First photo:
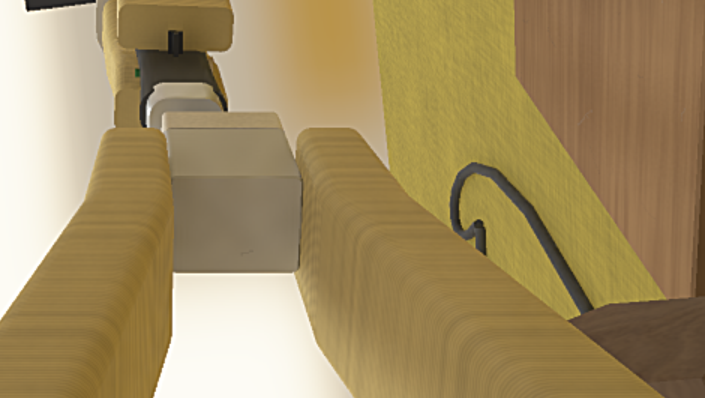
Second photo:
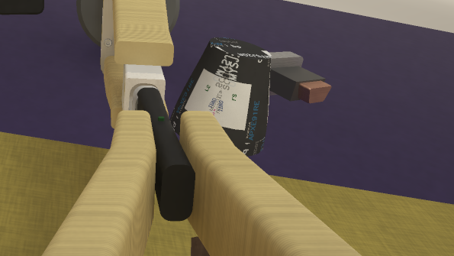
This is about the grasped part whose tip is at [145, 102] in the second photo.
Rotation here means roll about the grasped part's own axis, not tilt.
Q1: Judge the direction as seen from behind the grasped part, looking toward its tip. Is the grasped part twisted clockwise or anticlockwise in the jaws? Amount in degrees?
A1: Clockwise, 1.7°
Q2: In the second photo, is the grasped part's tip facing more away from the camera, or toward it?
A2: Away
